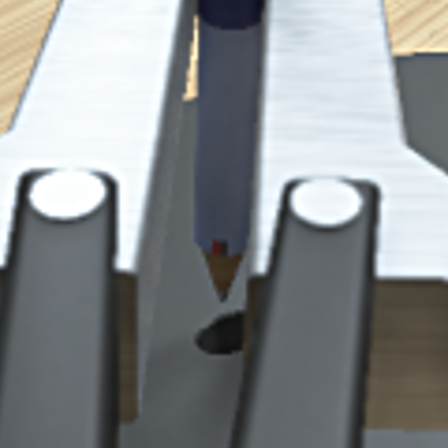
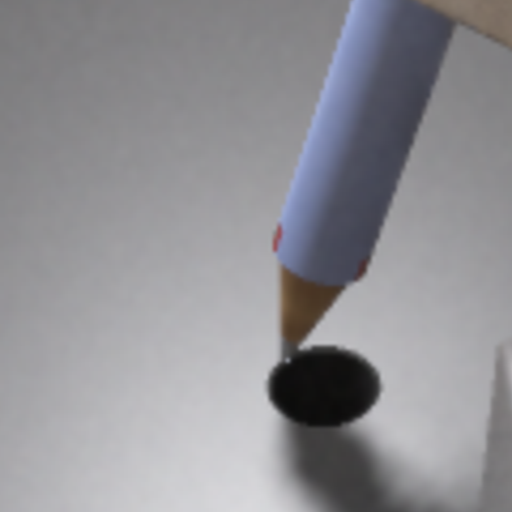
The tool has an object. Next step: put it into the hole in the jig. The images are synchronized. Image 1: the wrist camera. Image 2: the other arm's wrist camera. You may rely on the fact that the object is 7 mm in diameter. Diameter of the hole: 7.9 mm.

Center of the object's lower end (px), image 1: [222, 300]
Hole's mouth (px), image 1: [231, 331]
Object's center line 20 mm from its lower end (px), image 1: [227, 158]
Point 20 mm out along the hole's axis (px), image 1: [195, 171]
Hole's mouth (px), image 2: [323, 385]
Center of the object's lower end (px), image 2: [283, 359]
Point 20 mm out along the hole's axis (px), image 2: [321, 180]
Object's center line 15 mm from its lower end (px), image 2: [340, 195]
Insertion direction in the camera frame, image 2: [0.01, 0.75, 0.67]
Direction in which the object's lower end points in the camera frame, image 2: [-0.27, 0.79, 0.54]
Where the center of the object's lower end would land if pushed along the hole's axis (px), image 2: [284, 381]
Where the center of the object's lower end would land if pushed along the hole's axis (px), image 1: [226, 318]
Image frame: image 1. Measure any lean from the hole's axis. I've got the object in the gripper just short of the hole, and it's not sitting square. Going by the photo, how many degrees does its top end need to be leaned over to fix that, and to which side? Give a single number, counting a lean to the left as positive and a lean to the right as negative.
11°
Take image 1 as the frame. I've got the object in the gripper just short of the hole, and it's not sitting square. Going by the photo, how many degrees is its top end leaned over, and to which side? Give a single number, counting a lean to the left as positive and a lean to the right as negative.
-11°
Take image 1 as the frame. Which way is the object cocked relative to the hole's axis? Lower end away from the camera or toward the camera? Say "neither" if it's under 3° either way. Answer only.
Away
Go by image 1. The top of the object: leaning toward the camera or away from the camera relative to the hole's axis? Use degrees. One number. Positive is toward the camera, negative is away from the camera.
14
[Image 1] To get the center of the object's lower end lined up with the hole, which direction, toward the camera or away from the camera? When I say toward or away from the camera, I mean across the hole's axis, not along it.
Toward
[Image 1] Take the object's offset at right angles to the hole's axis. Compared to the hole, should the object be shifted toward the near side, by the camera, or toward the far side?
Toward the near side, 3.0 mm.
